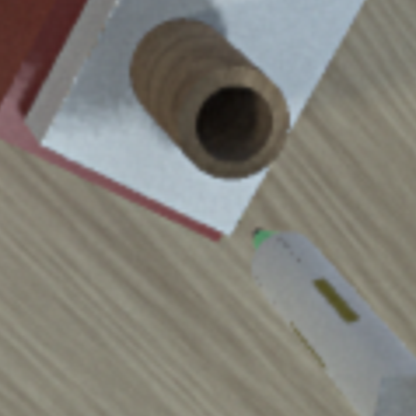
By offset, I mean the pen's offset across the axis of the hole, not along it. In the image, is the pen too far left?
No
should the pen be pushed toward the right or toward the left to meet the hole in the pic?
toward the left
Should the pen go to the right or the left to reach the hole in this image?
The left
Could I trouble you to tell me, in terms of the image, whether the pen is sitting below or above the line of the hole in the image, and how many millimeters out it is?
Below, 15 mm
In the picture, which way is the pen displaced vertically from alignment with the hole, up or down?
Down
